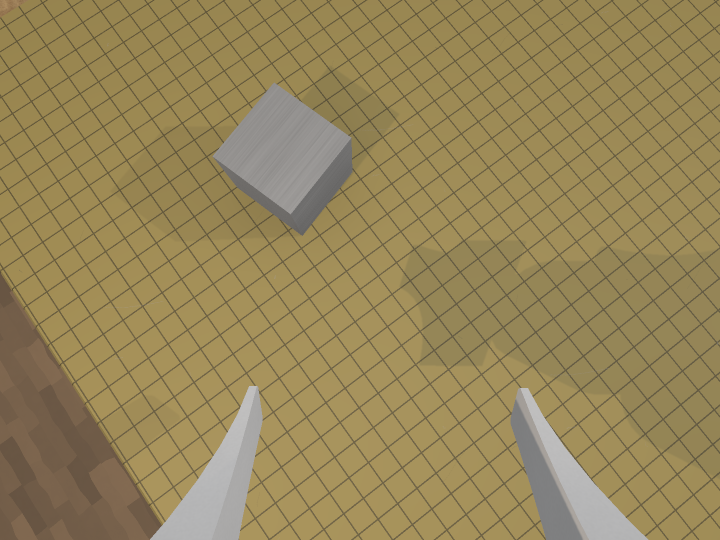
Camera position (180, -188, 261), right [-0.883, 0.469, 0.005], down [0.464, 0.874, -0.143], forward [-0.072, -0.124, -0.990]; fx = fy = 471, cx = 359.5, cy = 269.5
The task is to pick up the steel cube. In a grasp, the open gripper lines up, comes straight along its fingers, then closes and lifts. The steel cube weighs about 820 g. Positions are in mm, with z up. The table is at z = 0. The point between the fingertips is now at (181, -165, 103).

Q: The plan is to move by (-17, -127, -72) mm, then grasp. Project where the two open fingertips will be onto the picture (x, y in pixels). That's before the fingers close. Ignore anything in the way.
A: (209, 141) and (370, 143)

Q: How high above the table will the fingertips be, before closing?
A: 31 mm

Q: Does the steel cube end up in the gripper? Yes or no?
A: Yes
